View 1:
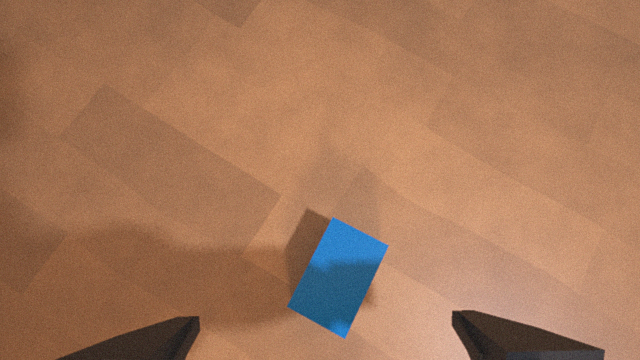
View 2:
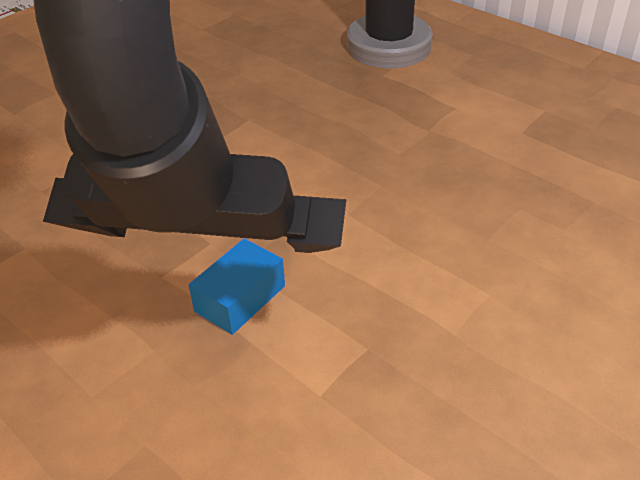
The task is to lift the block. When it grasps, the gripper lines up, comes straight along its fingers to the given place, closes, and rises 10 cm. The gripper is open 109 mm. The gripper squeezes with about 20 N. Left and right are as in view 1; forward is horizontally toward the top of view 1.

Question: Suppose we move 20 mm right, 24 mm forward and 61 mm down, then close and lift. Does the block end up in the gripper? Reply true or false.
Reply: true

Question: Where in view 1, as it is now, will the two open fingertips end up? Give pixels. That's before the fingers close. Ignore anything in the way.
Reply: (268, 268) and (448, 264)

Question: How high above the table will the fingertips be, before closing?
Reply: 13 mm

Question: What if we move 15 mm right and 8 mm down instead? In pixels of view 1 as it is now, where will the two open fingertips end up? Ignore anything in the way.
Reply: (239, 320) and (479, 315)

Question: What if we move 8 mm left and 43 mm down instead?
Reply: (212, 312) and (411, 308)

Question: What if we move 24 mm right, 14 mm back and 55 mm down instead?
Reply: (271, 336) and (463, 332)

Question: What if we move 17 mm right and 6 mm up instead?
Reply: (235, 324) and (497, 319)

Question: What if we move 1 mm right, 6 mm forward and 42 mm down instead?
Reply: (227, 301) and (426, 297)

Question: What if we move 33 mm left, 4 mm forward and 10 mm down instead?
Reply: (137, 311) and (371, 306)

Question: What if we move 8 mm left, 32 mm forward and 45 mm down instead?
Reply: (216, 254) and (406, 249)
